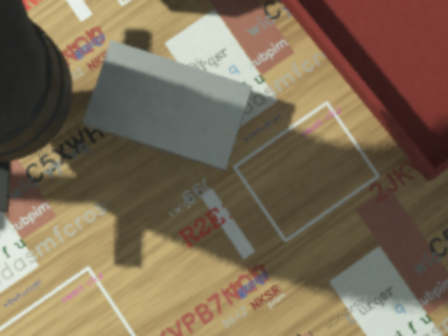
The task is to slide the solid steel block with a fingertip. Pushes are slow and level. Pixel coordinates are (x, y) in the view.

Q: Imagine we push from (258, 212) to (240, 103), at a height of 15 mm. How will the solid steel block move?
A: It slides, and turns counterclockwise by about 15° (seen from above).
